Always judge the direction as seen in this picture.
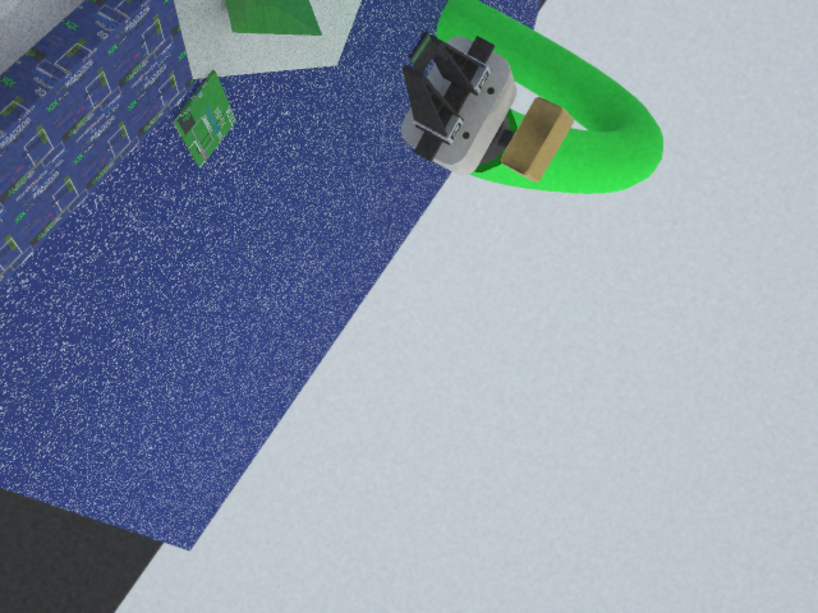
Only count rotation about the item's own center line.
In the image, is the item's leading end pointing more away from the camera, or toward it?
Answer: Toward
